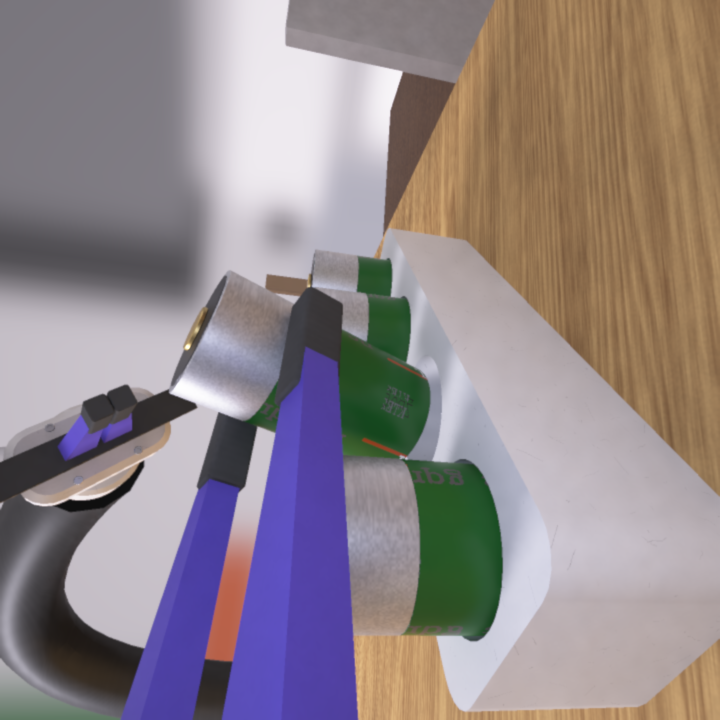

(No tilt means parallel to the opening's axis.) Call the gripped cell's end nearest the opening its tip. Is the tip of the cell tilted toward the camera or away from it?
away
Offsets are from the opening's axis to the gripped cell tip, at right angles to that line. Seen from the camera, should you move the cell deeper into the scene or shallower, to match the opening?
Shallower
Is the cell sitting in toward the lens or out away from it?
out
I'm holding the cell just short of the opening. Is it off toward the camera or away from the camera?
It's off away from the camera.
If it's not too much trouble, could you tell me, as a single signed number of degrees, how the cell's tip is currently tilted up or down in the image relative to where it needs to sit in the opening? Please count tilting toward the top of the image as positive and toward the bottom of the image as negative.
-17°
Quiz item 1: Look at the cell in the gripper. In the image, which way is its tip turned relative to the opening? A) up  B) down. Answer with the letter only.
B
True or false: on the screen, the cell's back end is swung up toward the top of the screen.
True
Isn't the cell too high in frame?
No
